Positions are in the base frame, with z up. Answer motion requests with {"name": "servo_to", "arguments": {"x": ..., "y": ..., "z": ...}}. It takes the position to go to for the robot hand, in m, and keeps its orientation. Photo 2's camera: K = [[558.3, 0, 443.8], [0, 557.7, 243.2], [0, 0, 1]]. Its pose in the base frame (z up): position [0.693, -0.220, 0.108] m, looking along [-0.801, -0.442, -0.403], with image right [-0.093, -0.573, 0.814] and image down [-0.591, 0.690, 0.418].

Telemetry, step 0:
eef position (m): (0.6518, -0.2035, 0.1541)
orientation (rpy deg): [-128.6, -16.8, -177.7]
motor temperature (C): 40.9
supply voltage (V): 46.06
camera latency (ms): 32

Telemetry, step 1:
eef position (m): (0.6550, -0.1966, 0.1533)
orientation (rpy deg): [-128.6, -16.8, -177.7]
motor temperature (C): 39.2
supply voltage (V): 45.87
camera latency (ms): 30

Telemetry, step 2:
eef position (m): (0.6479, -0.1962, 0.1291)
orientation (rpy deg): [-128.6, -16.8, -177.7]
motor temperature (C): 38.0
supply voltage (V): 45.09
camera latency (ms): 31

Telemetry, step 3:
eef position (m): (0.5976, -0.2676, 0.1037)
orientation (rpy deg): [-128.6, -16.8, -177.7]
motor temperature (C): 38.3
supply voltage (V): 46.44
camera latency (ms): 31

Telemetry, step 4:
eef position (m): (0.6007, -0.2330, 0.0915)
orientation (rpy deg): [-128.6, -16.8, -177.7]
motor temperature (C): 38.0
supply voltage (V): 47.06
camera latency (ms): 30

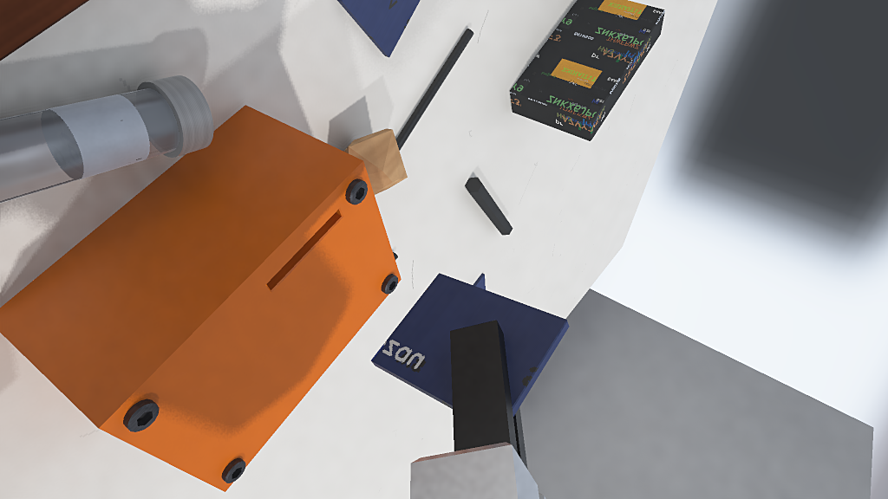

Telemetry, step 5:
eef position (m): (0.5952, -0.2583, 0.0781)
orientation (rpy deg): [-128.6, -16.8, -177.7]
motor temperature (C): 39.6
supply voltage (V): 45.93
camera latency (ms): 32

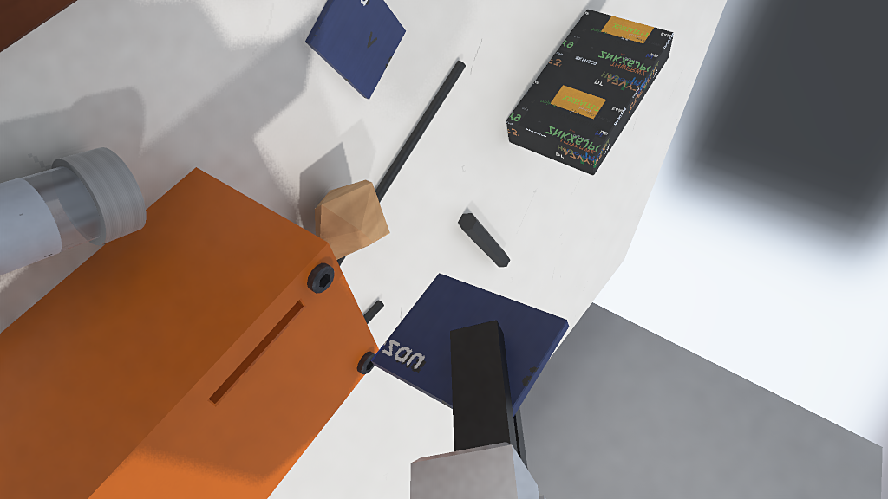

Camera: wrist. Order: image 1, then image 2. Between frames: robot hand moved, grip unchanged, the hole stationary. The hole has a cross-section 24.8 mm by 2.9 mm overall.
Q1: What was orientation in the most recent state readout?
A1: [-128.6, -16.8, -177.7]
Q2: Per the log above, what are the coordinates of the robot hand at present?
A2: (0.5952, -0.2583, 0.0781)
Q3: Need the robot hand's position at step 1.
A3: (0.6550, -0.1966, 0.1533)
